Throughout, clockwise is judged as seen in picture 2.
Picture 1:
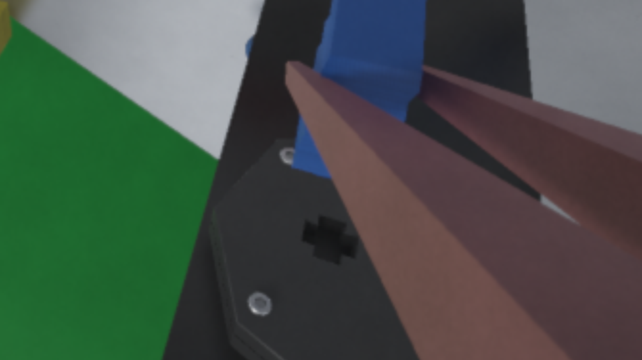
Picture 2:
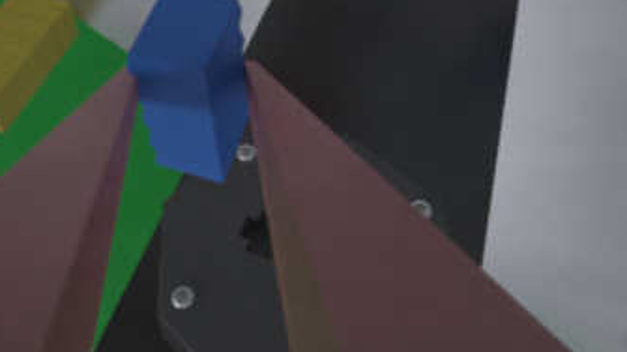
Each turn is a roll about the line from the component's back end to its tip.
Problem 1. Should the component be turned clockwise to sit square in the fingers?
no
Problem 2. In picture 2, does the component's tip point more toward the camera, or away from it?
away
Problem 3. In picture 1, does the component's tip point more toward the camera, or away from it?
away
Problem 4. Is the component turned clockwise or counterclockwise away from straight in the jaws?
clockwise
